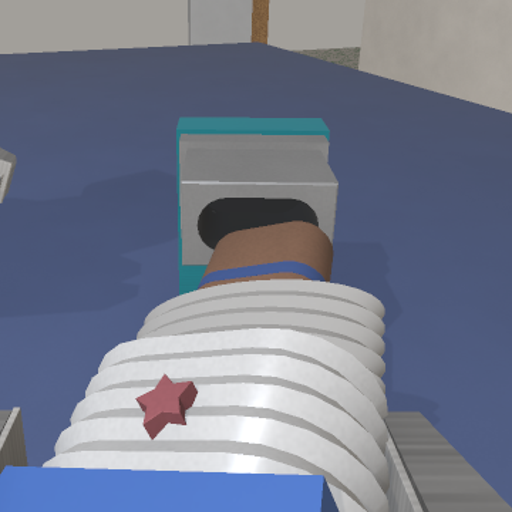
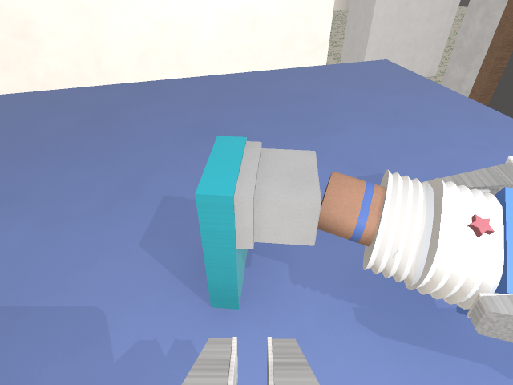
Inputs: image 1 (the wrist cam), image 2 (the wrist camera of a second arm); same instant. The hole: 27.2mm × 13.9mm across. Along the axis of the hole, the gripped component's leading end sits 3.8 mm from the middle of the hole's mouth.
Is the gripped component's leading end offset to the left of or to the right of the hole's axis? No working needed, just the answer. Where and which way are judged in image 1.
Right

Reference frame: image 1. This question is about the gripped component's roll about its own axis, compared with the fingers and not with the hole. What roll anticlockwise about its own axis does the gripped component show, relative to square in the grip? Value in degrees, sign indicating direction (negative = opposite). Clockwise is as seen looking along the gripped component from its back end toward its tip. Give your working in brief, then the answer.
Across its tip, its midline runs from (221, 257) to (328, 241)
Square in the fingers, that would run from (218, 240) to (330, 259)
So it's rolled about 22° anticlockwise
So: +22

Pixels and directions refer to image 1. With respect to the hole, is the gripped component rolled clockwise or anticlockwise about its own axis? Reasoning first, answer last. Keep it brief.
Across its tip, its midline runs from (221, 257) to (328, 241)
Matched to the hole, that would run from (218, 241) to (330, 258)
So it's rolled about 21° anticlockwise
So: Anticlockwise

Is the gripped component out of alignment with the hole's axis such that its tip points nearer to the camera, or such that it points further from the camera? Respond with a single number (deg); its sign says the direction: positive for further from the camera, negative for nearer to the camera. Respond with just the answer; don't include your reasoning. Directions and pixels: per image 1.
-6

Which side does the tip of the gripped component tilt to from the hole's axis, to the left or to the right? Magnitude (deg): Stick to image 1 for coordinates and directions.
15° right

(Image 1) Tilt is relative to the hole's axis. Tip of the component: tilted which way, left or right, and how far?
15° to the right

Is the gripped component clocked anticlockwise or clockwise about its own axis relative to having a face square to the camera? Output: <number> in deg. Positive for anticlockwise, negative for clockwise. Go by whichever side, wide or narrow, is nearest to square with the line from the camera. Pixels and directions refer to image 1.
+31

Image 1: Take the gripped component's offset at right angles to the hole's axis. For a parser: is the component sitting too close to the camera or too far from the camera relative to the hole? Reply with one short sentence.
It is too far from the camera.

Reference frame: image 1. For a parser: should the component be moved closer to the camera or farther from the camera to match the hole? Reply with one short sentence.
It should be moved closer to the camera.
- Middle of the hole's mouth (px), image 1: (257, 226)
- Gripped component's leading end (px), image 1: (272, 249)
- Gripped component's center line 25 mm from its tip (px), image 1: (249, 332)
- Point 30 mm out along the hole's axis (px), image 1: (268, 305)
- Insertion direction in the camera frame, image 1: [0.03, -0.36, 0.93]
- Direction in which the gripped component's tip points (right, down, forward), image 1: [0.28, -0.47, 0.84]
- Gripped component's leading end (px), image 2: (323, 198)
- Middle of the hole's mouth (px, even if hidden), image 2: (315, 195)
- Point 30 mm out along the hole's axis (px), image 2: (392, 200)
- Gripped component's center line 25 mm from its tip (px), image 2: (383, 218)
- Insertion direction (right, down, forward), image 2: [-1.00, -0.05, 0.07]
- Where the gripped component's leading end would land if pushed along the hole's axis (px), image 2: (313, 198)
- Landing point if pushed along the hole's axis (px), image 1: (271, 241)

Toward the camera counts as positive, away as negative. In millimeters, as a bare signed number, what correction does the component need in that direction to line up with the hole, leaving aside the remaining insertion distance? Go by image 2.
4.9
